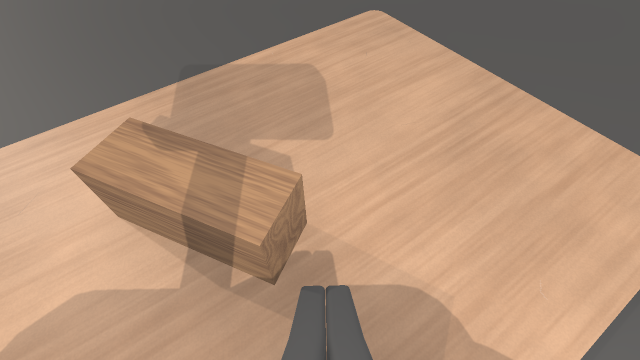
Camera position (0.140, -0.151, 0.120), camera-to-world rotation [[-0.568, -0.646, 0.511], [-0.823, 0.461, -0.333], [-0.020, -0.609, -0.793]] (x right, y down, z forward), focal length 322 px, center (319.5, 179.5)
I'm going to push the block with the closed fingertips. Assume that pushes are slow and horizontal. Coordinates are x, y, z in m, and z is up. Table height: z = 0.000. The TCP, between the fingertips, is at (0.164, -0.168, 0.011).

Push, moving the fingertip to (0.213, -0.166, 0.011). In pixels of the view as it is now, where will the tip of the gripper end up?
(252, 212)

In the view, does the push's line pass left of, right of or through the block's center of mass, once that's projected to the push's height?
Right of it

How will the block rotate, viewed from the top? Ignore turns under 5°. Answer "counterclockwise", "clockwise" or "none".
counterclockwise

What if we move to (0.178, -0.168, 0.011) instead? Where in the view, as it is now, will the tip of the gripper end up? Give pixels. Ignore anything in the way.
(301, 278)

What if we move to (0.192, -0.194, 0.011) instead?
(339, 215)

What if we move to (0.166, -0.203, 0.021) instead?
(406, 238)
